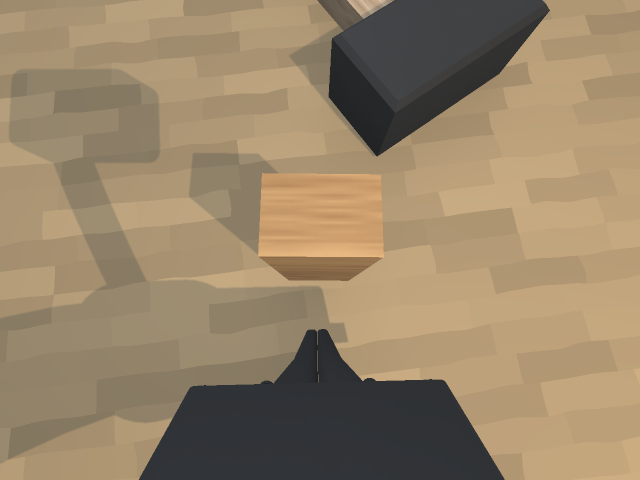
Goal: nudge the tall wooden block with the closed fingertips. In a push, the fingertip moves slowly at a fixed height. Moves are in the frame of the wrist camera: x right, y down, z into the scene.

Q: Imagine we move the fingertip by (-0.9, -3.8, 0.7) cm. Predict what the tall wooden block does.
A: It slides, and turns clockwise by about 30° (seen from above).
